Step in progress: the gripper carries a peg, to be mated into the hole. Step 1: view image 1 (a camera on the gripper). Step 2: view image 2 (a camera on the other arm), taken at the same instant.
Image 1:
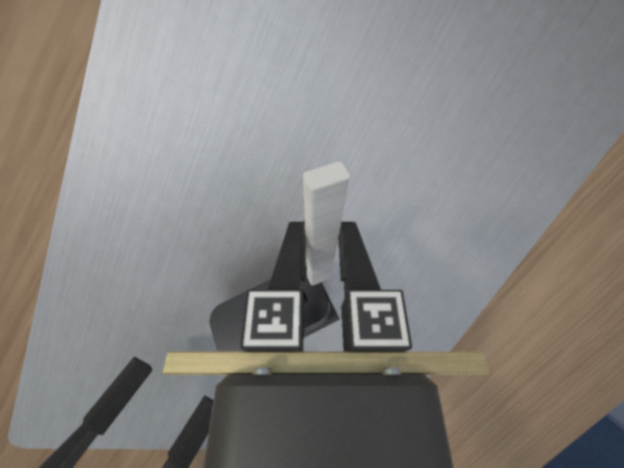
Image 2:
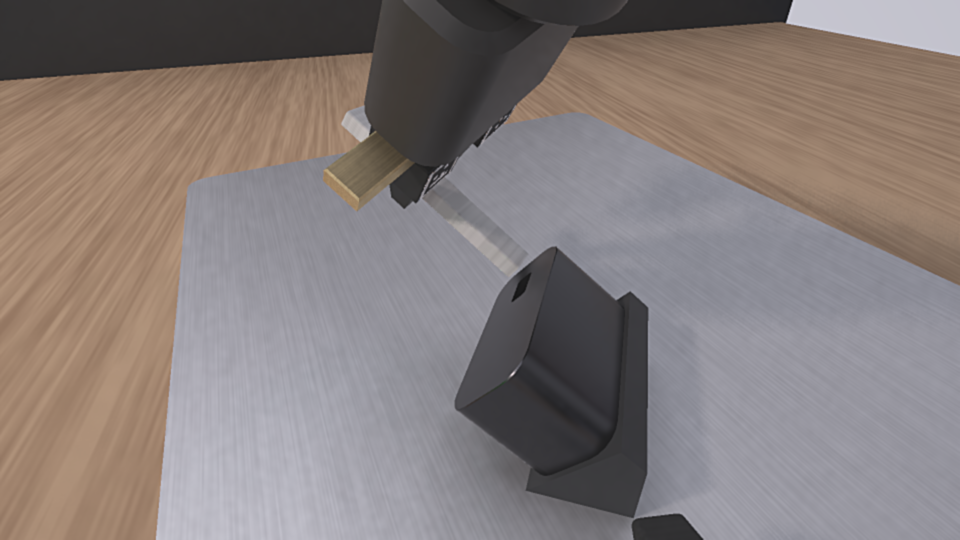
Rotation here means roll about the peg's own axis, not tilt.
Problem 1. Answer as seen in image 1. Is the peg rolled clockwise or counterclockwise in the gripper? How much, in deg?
Counterclockwise, 22.7°
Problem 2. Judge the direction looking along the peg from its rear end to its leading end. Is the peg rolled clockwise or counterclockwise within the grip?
Counterclockwise
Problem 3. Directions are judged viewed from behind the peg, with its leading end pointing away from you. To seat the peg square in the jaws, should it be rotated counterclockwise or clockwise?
Clockwise
